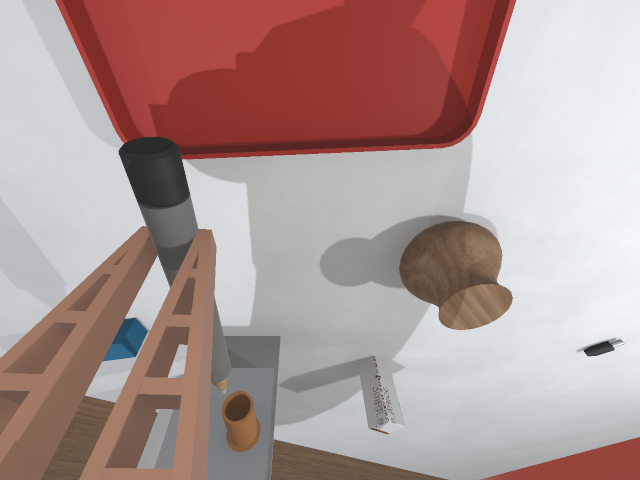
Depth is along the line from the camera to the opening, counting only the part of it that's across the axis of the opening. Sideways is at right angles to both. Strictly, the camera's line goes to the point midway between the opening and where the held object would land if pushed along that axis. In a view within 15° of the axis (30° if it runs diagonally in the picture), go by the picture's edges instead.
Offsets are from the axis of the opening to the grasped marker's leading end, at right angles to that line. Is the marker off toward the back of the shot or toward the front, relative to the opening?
Toward the back
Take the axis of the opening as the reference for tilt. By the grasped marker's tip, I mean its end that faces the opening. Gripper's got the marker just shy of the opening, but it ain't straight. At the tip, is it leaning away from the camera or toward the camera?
Away
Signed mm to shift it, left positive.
-5 mm
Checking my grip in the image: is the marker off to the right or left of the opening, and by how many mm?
Left, 5 mm
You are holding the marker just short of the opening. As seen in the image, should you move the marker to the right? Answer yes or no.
Yes
